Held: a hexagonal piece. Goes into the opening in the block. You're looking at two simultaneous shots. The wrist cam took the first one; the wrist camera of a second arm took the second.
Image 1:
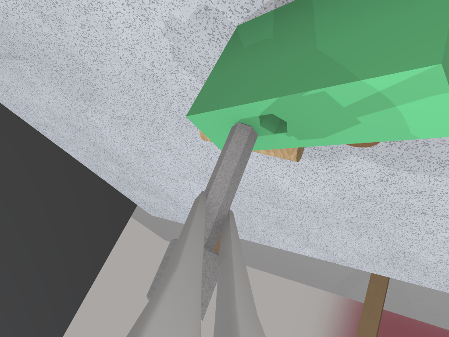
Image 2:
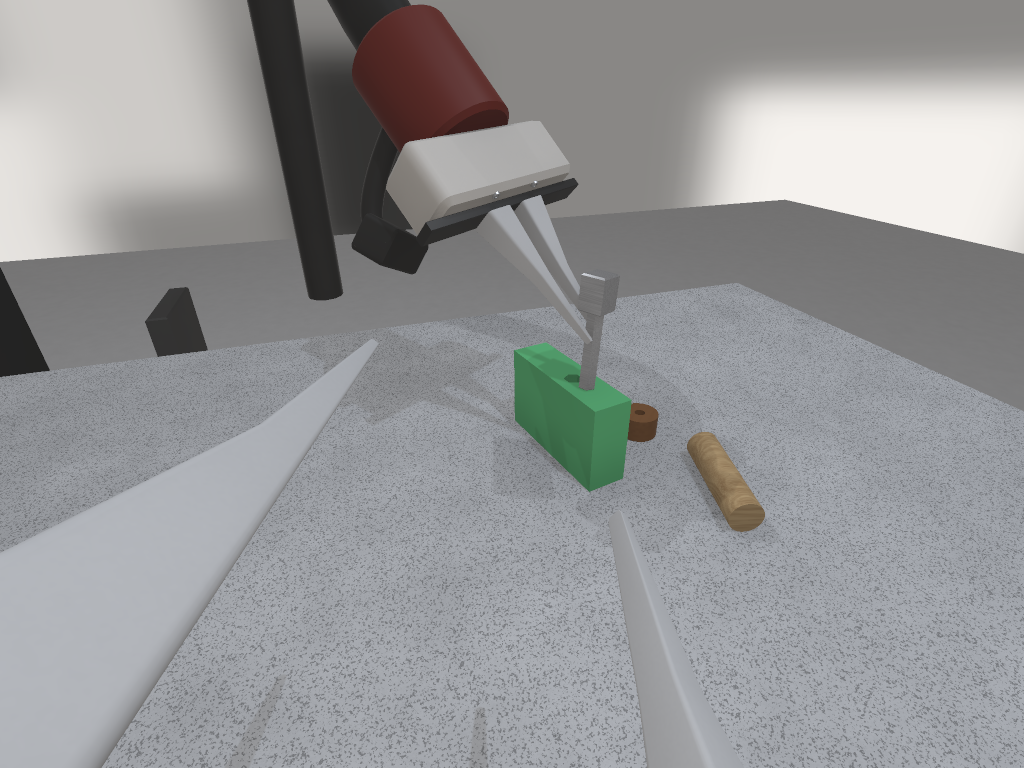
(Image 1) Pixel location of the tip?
[245, 129]
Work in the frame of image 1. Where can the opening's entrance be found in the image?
[273, 124]
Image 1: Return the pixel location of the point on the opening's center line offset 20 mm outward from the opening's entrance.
[253, 168]
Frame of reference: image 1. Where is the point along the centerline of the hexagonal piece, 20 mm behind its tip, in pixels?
[228, 172]
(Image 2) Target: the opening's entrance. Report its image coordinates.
[573, 378]
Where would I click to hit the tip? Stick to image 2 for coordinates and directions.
[586, 387]
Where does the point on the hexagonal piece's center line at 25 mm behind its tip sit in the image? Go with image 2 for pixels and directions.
[591, 350]
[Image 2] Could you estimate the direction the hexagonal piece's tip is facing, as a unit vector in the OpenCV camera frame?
[-0.05, 0.89, 0.45]
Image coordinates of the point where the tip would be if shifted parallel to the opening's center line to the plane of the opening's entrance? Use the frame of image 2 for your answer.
[586, 387]
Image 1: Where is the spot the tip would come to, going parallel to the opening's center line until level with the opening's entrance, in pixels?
[245, 128]
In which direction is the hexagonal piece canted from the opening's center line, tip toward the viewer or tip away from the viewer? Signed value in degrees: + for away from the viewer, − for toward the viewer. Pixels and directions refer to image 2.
-2
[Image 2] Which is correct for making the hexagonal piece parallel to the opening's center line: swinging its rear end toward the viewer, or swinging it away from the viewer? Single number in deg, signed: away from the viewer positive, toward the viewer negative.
-2
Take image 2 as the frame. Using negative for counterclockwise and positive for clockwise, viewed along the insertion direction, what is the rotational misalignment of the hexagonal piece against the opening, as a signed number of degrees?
-20°
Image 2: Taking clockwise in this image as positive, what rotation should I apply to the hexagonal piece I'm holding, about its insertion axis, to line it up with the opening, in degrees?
+20°
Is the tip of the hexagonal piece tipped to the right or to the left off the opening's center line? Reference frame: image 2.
Left
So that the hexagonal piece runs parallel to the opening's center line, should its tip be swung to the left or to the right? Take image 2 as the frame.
Right
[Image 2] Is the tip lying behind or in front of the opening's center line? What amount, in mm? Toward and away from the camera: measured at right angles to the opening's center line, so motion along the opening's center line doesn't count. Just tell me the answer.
11 mm in front
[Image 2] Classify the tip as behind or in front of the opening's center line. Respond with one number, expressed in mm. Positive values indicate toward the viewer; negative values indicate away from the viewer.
+11
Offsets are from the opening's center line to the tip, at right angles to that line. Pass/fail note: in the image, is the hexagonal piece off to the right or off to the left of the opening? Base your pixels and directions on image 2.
Off to the right
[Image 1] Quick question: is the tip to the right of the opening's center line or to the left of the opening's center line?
Left
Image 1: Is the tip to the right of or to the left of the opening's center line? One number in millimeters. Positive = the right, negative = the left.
-9
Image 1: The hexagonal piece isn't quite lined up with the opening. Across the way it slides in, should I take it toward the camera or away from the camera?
toward
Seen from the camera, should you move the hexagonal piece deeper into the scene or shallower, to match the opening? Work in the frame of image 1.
Shallower
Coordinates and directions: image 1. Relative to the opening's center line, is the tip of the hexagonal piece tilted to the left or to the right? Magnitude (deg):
3° left
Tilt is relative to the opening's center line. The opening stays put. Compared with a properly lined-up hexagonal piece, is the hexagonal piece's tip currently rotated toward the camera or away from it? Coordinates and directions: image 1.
The tip is rotated 3° toward the camera.
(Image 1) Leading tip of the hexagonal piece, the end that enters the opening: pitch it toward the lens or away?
Away
